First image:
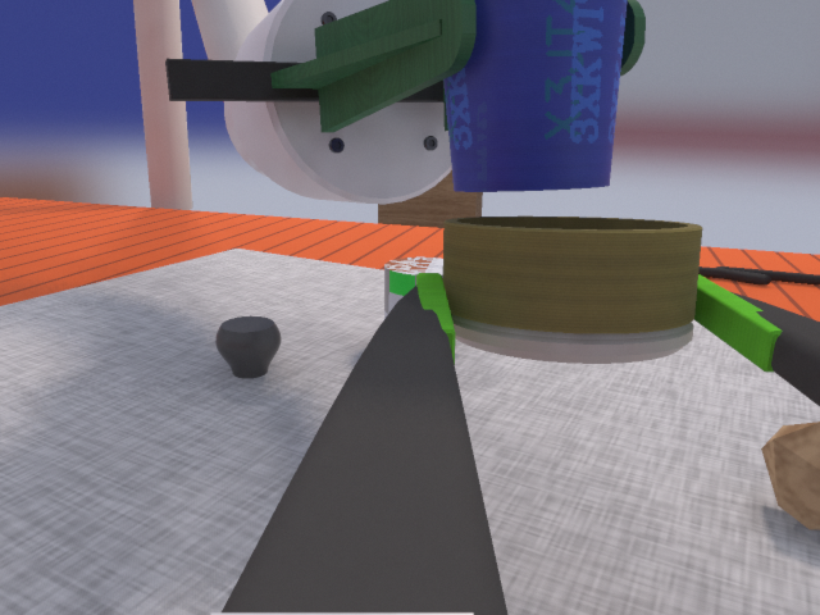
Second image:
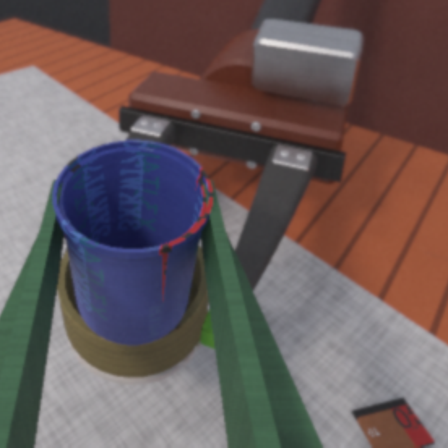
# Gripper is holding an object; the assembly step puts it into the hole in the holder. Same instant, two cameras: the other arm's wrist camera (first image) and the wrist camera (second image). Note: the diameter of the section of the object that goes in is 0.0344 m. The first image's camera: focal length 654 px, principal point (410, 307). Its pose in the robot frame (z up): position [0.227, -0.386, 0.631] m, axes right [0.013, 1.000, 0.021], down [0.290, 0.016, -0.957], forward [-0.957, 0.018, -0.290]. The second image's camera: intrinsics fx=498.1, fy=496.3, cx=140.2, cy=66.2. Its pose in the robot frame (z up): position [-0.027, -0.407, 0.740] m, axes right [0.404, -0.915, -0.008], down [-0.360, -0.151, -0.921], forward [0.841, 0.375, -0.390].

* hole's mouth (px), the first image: (567, 222)
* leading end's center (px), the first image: (530, 187)
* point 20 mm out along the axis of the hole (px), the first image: (573, 123)
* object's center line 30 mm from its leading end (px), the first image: (529, 47)
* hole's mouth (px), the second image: (132, 269)
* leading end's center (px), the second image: (132, 291)
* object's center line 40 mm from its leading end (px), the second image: (132, 195)
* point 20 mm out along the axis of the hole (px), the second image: (129, 228)
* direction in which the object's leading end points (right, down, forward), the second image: [-0.01, 0.88, 0.48]
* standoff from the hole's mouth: 7 mm
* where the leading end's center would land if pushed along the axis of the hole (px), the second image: (133, 305)
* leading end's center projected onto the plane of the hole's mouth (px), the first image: (528, 218)
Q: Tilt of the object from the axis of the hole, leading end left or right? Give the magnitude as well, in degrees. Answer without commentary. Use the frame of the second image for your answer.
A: left, 3.1°
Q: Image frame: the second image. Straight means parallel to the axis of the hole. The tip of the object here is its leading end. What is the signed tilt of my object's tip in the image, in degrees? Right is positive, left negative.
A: -3.1°
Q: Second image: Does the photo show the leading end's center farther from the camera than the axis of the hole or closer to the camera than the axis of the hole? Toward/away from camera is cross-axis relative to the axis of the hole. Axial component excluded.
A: closer
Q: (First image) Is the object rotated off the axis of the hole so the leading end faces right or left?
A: right
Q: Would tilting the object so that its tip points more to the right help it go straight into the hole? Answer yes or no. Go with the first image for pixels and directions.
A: no
